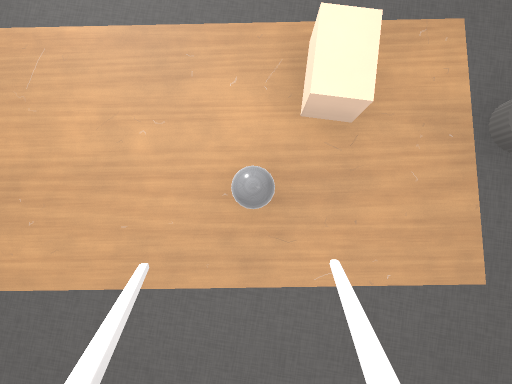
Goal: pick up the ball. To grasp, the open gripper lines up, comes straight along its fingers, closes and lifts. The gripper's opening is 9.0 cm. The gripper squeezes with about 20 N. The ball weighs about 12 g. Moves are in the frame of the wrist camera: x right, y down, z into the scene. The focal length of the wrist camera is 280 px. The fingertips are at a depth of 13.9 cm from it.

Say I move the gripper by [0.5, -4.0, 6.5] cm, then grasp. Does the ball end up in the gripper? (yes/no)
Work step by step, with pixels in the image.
Open fingertips: [189, 186] and [312, 184]
Their height above the table: 2.9 cm
Way in: clear.
The fingers overlap it by 0.5 cm from their tips.
They meet a corner or a slope.
That's too steep for friction to hold.
Answer: no
